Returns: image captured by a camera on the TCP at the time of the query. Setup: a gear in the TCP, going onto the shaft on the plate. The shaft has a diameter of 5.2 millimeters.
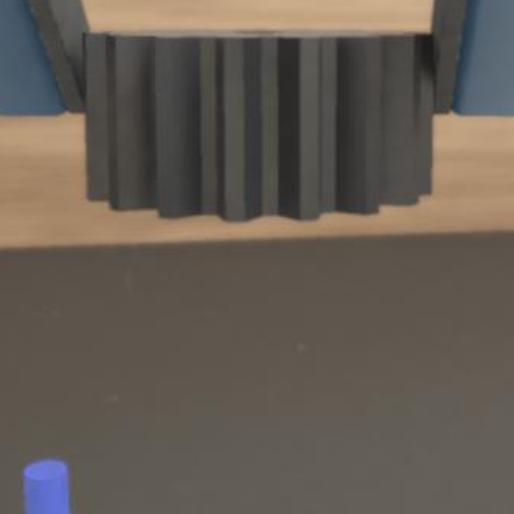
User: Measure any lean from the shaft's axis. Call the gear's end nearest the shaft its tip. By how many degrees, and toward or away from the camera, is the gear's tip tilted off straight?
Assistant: 2 degrees, toward the camera.

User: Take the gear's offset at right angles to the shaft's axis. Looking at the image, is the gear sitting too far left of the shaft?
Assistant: No

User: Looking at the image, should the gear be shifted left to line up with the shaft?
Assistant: Yes
